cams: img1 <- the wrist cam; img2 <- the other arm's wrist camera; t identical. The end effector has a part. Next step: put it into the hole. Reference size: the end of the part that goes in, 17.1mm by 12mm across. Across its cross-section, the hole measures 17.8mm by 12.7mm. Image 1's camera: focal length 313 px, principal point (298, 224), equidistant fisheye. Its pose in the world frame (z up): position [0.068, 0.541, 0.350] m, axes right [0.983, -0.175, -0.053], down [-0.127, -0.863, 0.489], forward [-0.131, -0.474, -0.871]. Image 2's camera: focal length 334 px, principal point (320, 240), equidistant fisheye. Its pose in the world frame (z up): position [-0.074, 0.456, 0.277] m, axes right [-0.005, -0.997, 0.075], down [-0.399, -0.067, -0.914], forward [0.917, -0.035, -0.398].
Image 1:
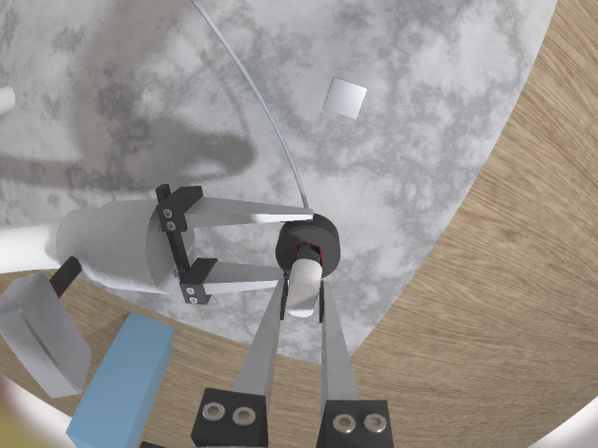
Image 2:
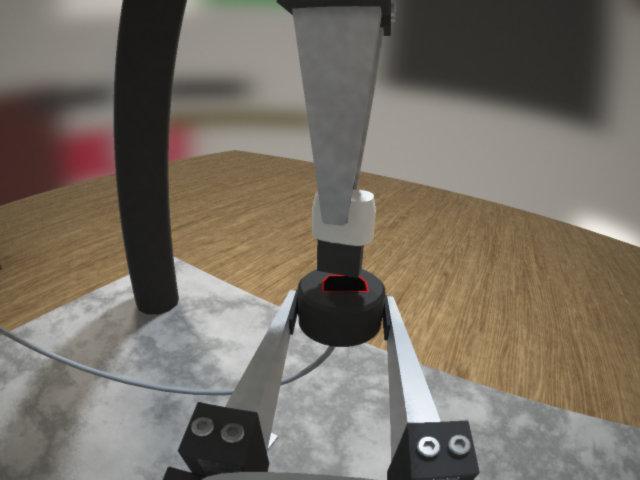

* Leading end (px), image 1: (308, 262)
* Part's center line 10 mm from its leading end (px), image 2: (342, 246)
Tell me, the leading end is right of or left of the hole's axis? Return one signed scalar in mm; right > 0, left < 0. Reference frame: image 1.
-0.8
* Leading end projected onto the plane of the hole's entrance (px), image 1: (308, 254)
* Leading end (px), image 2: (340, 267)
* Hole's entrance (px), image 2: (344, 283)
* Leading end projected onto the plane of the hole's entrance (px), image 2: (340, 283)
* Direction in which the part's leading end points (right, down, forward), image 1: [0.12, -0.44, 0.89]
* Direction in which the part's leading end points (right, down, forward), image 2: [-0.02, 0.89, 0.45]
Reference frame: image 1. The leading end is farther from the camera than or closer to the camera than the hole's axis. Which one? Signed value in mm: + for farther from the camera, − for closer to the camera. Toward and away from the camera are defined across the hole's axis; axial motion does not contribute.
-1.8
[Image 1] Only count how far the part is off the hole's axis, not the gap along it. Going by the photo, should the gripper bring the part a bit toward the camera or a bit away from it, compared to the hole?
A bit away from the camera, 1.8 mm.
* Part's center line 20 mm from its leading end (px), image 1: (304, 284)
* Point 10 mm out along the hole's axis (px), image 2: (345, 262)
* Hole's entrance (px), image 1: (309, 257)
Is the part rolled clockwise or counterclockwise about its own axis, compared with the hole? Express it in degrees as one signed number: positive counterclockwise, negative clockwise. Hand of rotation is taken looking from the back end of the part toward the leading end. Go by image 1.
-18
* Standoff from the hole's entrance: 7.9 mm
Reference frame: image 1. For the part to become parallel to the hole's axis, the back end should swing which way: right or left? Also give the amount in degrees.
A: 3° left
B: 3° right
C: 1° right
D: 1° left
B
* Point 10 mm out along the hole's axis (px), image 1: (309, 267)
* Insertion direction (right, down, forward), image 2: [-0.02, 0.92, 0.40]
